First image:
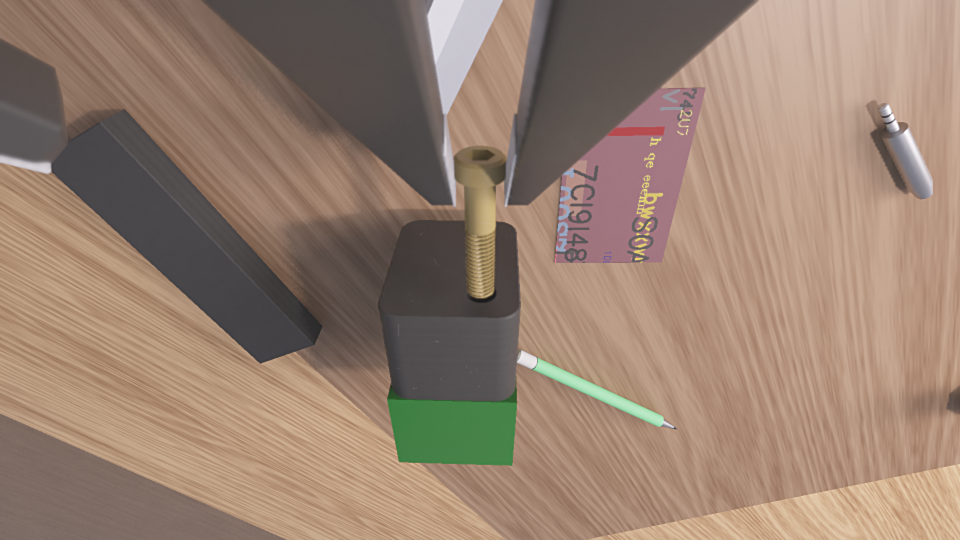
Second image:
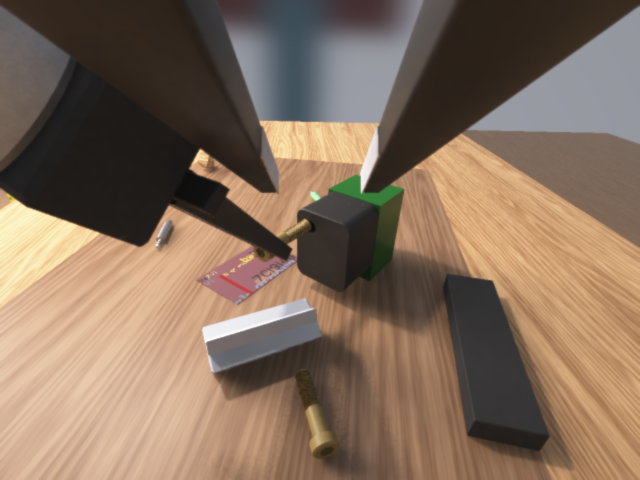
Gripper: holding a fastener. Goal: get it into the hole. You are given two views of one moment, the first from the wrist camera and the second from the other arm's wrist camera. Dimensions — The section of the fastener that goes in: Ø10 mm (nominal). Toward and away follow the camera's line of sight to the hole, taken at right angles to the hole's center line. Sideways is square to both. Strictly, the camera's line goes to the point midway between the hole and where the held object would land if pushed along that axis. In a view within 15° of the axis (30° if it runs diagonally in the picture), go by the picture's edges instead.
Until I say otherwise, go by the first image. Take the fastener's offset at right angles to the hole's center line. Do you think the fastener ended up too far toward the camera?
Yes
